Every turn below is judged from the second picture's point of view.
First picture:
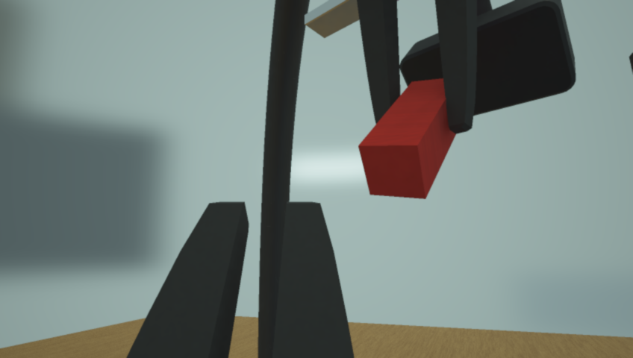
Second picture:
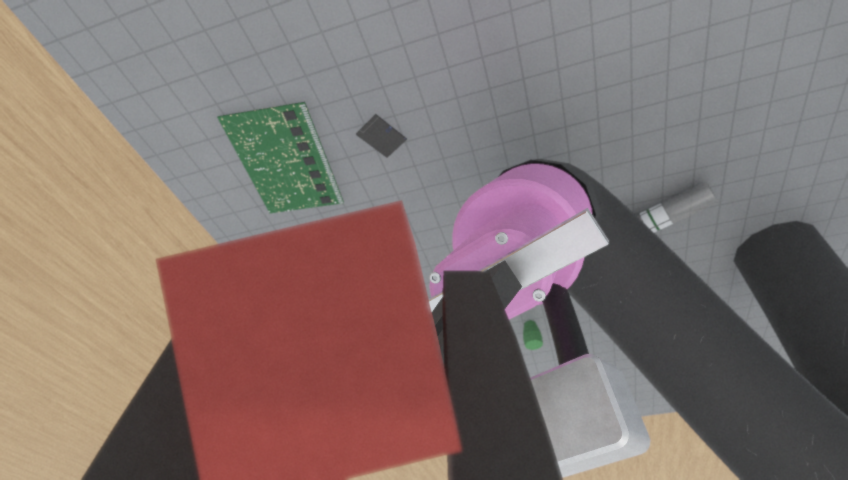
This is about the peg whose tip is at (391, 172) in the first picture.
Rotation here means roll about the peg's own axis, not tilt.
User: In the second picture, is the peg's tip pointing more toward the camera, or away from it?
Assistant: Away

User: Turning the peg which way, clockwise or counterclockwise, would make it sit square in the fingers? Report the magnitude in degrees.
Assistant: 13.5° clockwise

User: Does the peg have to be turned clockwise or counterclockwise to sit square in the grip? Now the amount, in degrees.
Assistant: 13.5° clockwise
